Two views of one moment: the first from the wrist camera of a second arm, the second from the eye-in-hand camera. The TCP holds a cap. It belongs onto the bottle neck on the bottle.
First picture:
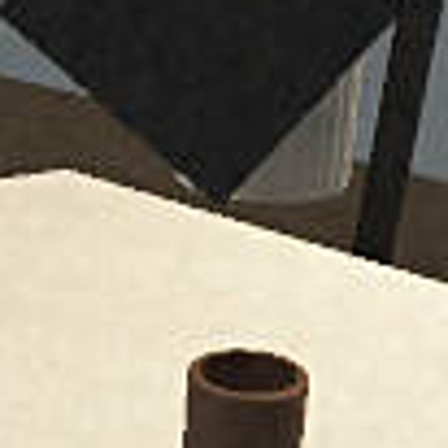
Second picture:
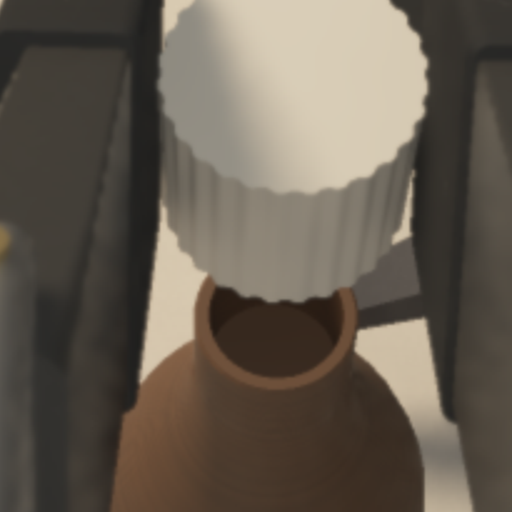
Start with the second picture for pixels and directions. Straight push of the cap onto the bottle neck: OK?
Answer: Yes. It's lined up and straight, so guide it straight on.
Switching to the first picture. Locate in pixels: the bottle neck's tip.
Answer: (248, 372)
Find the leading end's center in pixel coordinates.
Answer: (261, 178)
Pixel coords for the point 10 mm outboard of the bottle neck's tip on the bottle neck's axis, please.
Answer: (254, 296)
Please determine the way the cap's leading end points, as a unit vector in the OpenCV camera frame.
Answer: [-0.03, 0.90, 0.44]
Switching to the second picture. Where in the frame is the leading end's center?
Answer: (283, 190)
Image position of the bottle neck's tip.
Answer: (276, 314)
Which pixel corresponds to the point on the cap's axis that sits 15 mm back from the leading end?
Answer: (291, 94)
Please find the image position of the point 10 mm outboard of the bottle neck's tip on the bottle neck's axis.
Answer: (279, 266)
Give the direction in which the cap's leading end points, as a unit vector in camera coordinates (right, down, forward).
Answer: [-0.03, 0.53, 0.85]
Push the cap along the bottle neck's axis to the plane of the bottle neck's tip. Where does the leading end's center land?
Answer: (274, 317)
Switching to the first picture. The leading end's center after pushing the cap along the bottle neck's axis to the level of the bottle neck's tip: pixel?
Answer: (245, 371)
